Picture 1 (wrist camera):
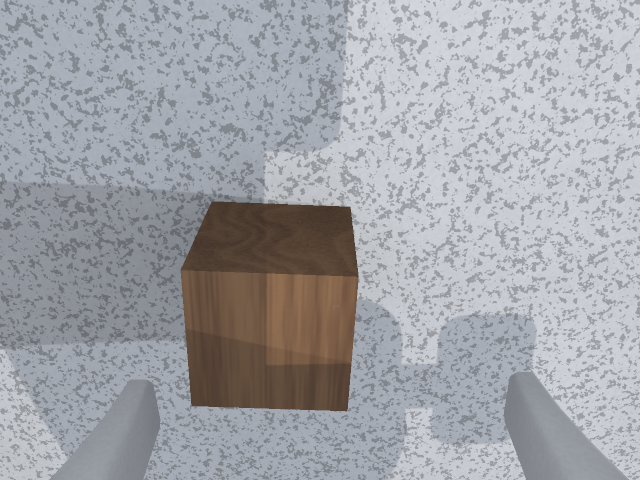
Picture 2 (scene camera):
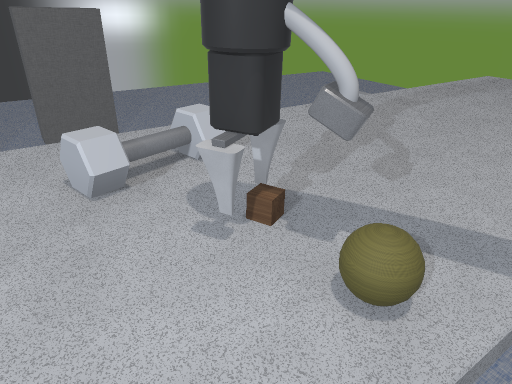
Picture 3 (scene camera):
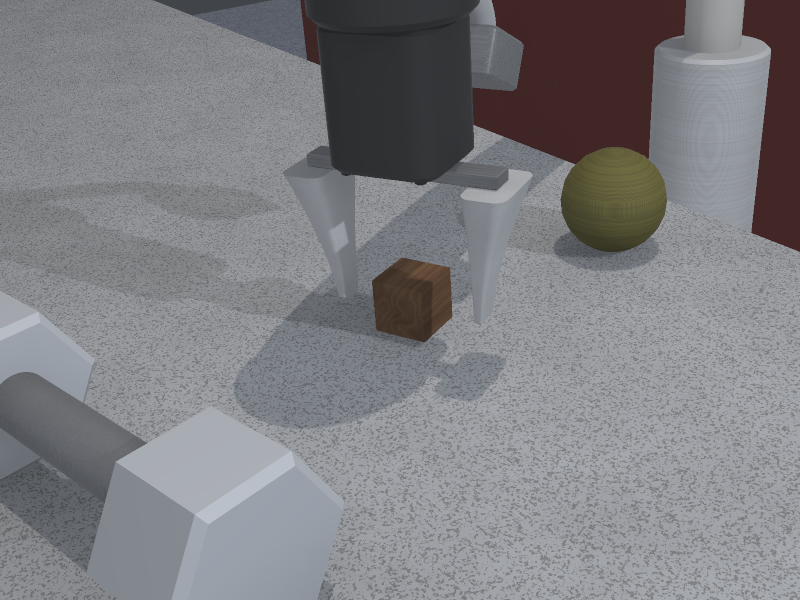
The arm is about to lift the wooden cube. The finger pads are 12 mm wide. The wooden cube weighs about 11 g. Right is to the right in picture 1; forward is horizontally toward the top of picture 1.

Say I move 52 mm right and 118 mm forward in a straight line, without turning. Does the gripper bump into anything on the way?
Yes
